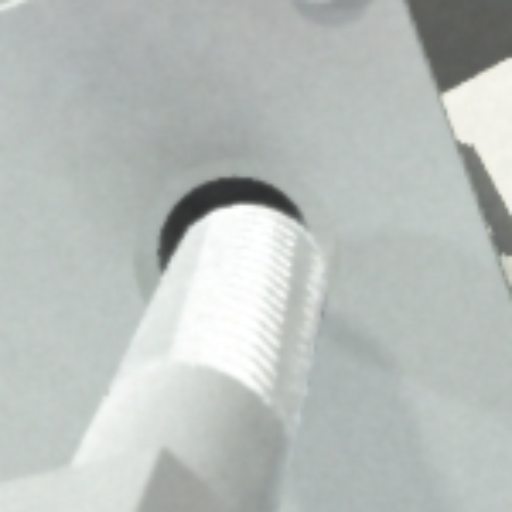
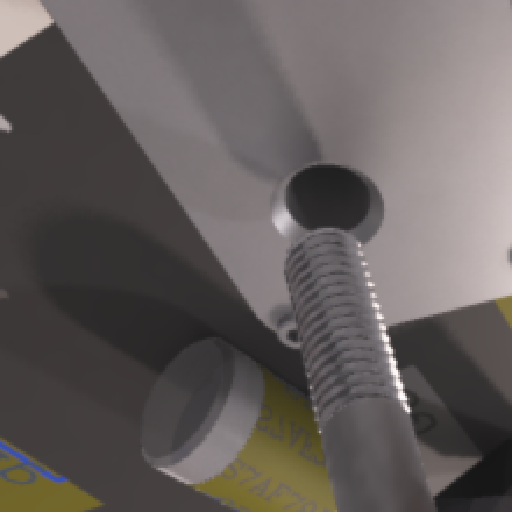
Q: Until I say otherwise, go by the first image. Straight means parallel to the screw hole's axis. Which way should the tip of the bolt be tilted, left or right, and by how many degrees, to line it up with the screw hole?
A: Left, 12 degrees
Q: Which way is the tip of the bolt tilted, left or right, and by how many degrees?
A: Right, 12 degrees
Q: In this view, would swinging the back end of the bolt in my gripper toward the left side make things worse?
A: Yes
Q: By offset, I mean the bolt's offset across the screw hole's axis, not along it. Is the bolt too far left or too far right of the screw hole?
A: right
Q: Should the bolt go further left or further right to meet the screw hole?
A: left
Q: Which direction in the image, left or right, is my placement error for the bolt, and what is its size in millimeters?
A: Right, 0.7 mm
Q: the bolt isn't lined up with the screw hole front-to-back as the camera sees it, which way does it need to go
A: back, away from the camera
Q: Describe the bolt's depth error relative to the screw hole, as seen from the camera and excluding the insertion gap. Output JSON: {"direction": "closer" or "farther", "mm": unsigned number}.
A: {"direction": "closer", "mm": 1.1}
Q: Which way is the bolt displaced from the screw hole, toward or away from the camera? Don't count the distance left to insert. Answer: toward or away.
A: toward
